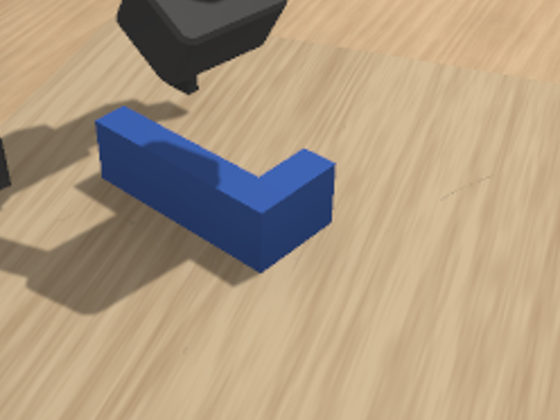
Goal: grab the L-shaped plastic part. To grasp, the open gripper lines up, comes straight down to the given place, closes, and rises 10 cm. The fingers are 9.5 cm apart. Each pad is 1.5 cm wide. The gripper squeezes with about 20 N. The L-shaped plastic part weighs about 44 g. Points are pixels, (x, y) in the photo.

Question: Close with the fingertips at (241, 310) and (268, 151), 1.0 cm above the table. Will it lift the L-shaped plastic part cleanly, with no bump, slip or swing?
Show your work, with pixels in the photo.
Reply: Way in: clear.
The fingers overlap it by 1.8 cm from their tips.
Width at the pads: 3.0 cm
Once gripped, the pads press on it about 20° from head-on.
Weight: about 44 g
Center of mass: (212, 188), 2.6 cm horizontally from the middle of where it's gripped
The pads can hold that.
Answer: Yes
